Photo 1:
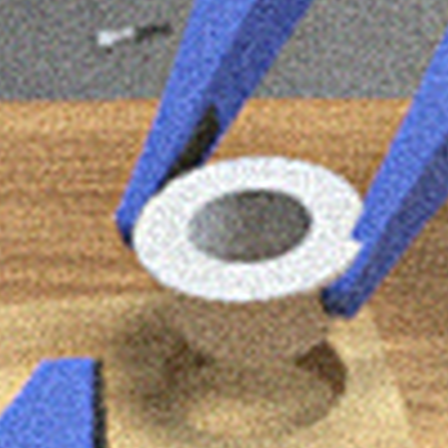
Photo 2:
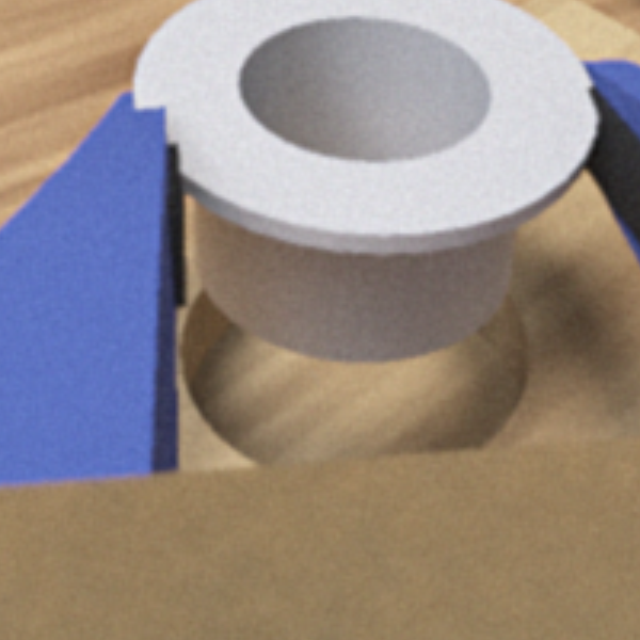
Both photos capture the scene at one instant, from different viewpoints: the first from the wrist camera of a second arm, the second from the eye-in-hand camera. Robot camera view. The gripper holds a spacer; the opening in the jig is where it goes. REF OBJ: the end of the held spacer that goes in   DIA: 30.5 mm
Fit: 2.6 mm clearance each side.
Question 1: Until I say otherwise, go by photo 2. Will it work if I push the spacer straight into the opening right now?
No. Swing the spacer's back end 3° left and 4° to the near side, pivoting on its leading end. Then guide it straight in.

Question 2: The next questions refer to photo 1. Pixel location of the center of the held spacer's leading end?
(259, 308)

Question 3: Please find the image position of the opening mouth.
(253, 375)

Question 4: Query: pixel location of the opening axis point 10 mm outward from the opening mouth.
(253, 333)

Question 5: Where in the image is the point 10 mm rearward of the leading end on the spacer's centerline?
(254, 266)

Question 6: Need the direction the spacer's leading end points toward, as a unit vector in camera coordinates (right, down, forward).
[0.11, 0.76, 0.64]

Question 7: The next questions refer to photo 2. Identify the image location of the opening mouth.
(353, 343)

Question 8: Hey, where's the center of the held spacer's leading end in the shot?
(352, 250)

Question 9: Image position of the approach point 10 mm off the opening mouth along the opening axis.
(354, 275)

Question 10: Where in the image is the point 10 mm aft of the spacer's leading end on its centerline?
(358, 167)

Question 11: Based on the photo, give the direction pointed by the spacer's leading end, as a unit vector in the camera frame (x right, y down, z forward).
[-0.03, 0.83, 0.55]

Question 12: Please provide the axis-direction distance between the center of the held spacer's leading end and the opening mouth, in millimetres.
15.0

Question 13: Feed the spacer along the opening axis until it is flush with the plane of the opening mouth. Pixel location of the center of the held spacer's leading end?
(351, 355)

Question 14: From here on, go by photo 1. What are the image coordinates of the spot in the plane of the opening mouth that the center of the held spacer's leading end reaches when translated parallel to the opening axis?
(258, 371)
